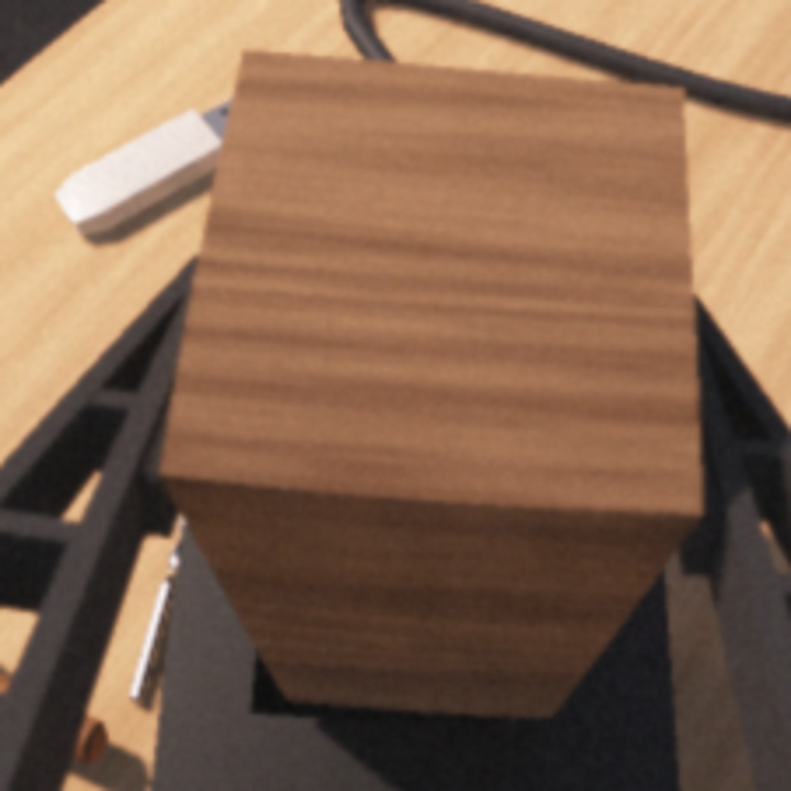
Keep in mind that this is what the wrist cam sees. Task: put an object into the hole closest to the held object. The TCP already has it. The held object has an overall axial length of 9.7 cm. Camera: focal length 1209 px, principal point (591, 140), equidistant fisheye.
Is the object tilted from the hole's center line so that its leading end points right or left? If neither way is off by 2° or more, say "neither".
left

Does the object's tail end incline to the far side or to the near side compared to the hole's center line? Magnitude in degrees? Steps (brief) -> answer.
Leading end at (425, 587)
50 mm back along its center line: (432, 473)
If it were straight, that would be at (399, 422)
The difference has a component of 53.9 px to the near side
At about 7.96 px/mm, that's 53.9 / 7.96 = 6.8 mm
Its tail end leans asin(6.8 / 50) = 8° that way, so its leading end points to the far side
Final answer: 8° to the near side

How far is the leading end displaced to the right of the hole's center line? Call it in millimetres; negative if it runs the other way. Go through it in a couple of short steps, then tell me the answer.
Leading end at (425, 587), hole at (387, 598)
Gap along the axis ≈ 5.1 mm
Pushed straight in, it lands at (427, 599)
Its miss has a component of 38.6 px right
Scale that way ≈ 6.63 px/mm
Offset = 38.6 / 6.63 = 5.8 mm
Final answer: +5.8

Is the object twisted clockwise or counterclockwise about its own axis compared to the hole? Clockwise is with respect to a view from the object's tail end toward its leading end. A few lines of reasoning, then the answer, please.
Across its leading end, its midline runs from (298, 576) to (552, 594)
Matched to the hole, that would run from (297, 579) to (552, 591)
So it's rolled about 2° clockwise
Final answer: clockwise

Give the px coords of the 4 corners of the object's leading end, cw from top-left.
(310, 459), (554, 477), (551, 718), (286, 700)

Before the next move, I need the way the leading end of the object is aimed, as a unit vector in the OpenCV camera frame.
[-0.14, 0.58, 0.80]

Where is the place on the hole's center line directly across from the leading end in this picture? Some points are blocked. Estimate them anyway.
(384, 586)
